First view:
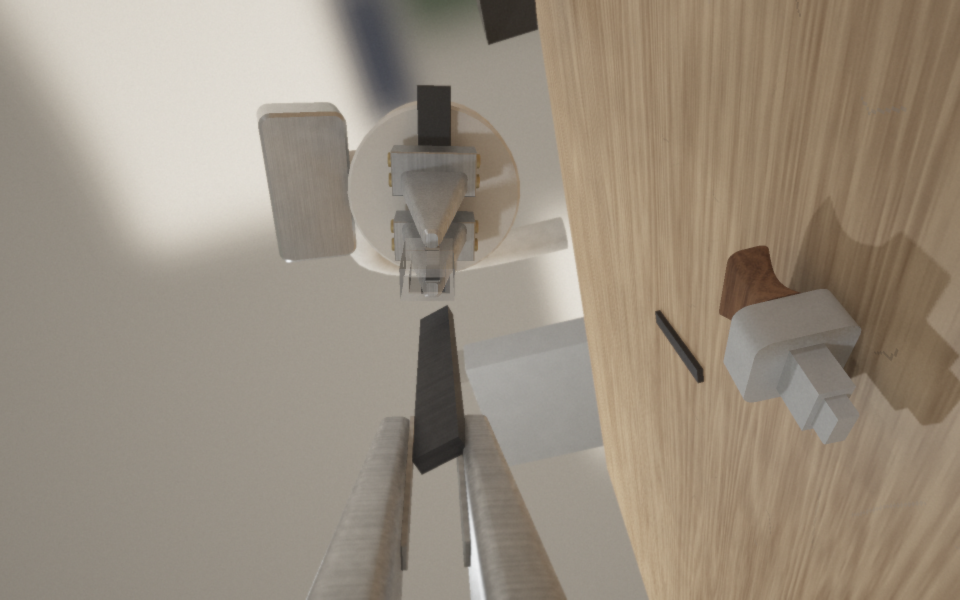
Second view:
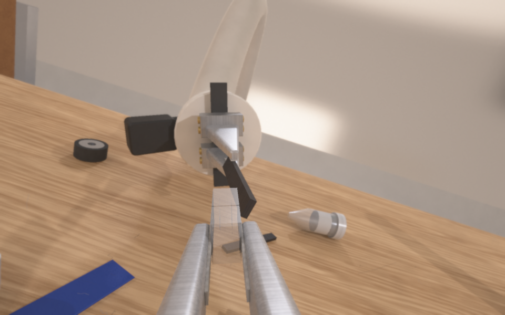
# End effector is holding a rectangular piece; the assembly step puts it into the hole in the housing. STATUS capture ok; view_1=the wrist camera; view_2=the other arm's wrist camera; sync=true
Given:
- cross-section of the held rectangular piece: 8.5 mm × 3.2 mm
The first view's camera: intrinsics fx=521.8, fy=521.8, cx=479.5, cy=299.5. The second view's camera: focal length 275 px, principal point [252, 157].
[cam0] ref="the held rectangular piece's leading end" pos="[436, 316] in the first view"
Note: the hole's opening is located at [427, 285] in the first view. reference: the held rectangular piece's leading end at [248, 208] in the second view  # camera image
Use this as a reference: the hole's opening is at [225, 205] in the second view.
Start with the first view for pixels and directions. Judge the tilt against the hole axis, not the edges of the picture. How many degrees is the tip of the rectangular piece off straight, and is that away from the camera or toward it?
7°, away from the camera

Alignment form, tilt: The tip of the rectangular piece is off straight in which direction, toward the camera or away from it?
The tip is off straight by 7° away from the camera.

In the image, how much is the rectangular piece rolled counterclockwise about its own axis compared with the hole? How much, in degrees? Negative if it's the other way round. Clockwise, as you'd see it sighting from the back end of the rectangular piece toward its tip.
29

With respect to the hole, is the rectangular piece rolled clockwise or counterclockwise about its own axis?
Counterclockwise

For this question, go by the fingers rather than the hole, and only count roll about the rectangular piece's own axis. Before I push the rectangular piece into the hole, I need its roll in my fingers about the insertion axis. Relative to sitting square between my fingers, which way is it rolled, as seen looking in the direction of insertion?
Counterclockwise

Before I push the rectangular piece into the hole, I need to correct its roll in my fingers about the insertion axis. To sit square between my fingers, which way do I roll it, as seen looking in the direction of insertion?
Clockwise

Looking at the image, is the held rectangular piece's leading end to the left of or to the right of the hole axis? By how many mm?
Right, 2.8 mm

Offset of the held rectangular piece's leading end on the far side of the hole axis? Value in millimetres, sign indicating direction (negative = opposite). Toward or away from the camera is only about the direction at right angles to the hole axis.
9.1

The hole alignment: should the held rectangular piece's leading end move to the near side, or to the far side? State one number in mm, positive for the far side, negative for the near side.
-9.1

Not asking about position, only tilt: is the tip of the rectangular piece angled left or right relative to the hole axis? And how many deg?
Left, 1°
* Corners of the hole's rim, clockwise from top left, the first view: [408, 277], [445, 277], [445, 292], [409, 292]
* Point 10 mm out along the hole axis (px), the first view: [426, 301]
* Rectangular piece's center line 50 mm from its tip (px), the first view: [439, 411]
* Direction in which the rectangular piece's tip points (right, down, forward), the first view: [-0.09, -0.32, 0.94]
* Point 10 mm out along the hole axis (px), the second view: [225, 194]
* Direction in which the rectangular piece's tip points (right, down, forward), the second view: [0.22, 0.29, -0.93]
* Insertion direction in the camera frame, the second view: [0.10, 0.30, -0.95]
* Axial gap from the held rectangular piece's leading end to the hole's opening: 0.6 mm
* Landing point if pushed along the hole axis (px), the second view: [248, 209]
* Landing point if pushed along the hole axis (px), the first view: [436, 315]

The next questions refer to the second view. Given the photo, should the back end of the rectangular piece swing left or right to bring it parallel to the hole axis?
Right

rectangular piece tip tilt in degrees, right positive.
7
